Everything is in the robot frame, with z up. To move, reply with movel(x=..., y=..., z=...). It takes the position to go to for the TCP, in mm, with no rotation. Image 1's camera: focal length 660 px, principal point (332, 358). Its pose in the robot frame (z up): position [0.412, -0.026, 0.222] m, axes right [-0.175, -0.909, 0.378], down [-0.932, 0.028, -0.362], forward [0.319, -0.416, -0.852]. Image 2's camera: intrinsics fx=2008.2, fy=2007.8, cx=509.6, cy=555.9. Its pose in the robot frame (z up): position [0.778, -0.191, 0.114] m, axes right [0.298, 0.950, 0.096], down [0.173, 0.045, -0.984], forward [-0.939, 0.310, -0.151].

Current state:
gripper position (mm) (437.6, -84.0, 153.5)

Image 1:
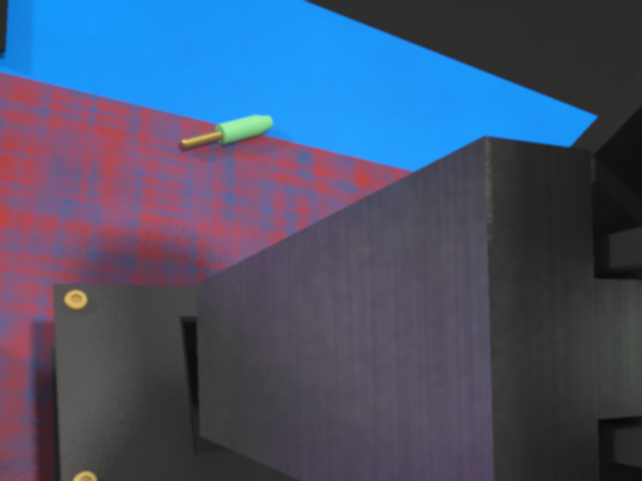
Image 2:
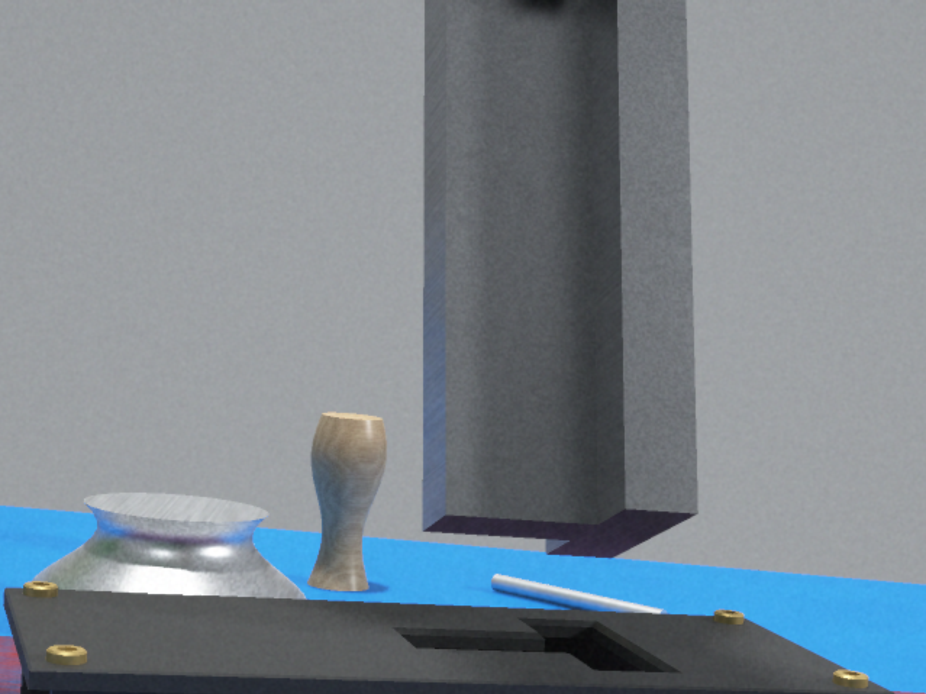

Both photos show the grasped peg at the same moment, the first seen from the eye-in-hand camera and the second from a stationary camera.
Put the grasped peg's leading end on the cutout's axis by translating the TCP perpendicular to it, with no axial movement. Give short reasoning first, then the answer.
Now at (437.6, -84.0, 153.5)
Move by (0.2, -2.1, 0.0)
x: 437.6 + 0.2 = 437.8
y: -84.0 - 2.1 = -86.1
z: 153.5 + 0.0 = 153.5
So: movel(x=437.8, y=-86.1, z=153.5)
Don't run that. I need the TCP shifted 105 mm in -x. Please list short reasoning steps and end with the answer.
Now at (437.6, -84.0, 153.5)
Move by (-105.0, 0.0, 0.0)
x: 437.6 - 105.0 = 332.6
y: -84.0 + 0.0 = -84.0
z: 153.5 + 0.0 = 153.5
So: movel(x=332.6, y=-84.0, z=153.5)
